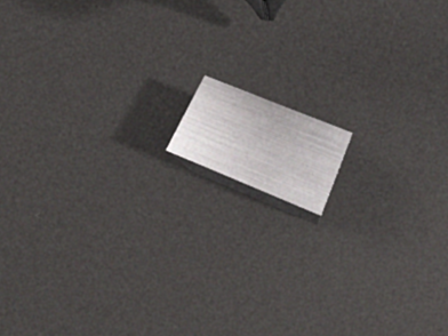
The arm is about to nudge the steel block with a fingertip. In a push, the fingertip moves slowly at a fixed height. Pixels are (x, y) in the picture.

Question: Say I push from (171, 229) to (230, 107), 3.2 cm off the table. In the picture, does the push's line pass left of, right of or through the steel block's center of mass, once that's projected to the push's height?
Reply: Left of it

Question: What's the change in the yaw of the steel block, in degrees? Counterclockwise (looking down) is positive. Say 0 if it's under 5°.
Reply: -45
